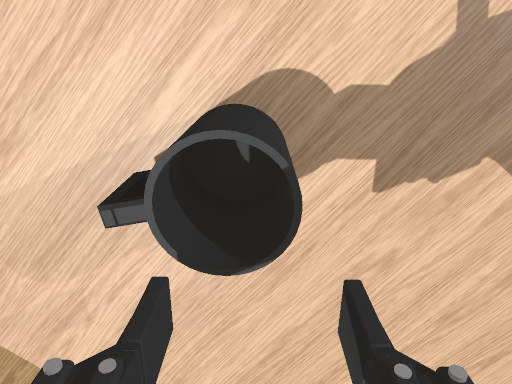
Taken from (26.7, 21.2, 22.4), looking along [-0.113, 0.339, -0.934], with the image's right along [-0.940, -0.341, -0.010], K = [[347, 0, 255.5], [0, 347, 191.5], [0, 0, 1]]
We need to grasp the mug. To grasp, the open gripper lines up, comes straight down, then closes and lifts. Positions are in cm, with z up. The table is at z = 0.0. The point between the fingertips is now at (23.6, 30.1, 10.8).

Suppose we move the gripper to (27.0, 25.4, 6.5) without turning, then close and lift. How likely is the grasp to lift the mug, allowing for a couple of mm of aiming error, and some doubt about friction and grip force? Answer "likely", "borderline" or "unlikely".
likely

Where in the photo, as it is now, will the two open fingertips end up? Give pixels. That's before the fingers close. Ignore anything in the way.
(148, 145) and (296, 147)

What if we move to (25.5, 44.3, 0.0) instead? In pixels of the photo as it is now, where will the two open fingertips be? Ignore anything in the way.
(137, 342) and (219, 344)
